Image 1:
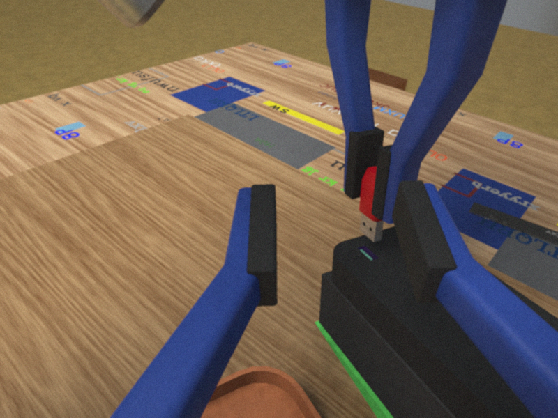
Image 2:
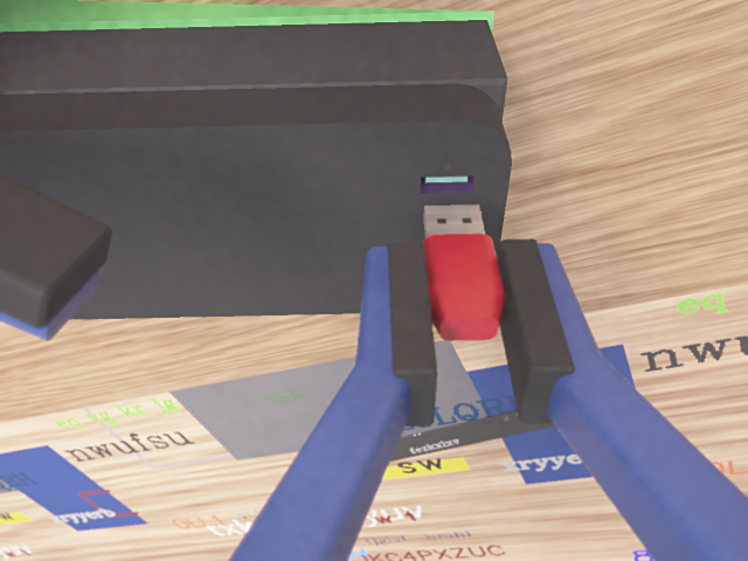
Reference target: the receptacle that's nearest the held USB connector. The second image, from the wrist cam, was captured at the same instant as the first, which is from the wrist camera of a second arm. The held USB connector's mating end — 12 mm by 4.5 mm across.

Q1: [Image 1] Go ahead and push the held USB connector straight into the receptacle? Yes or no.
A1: Yes. It's lined up and straight, so push it straight in.
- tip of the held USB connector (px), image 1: (370, 235)
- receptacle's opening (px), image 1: (367, 252)
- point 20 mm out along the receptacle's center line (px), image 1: (372, 218)
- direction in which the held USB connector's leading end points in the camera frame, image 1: [0.00, 0.87, 0.50]
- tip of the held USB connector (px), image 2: (451, 212)
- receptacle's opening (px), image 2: (446, 184)
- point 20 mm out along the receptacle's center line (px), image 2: (455, 240)
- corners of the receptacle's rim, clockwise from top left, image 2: (420, 177), (473, 175), (472, 192), (420, 193)
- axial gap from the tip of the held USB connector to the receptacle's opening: 10.6 mm
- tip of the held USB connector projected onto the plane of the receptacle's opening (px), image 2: (446, 184)
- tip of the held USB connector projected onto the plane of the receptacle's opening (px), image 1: (367, 252)
